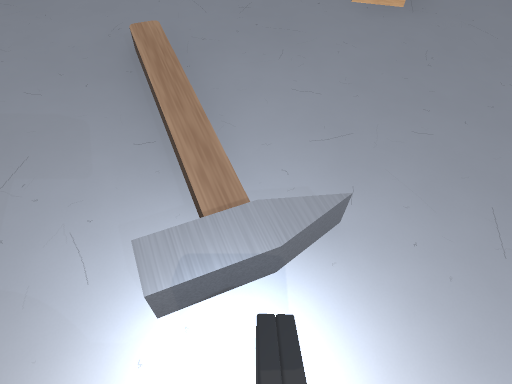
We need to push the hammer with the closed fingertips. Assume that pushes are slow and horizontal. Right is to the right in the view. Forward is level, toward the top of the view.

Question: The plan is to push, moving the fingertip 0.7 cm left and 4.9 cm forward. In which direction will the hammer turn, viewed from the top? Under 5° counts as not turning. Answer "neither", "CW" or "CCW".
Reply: CCW

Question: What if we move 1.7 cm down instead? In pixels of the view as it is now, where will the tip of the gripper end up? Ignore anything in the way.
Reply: [271, 342]

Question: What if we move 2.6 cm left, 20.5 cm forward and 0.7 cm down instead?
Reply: [228, 38]
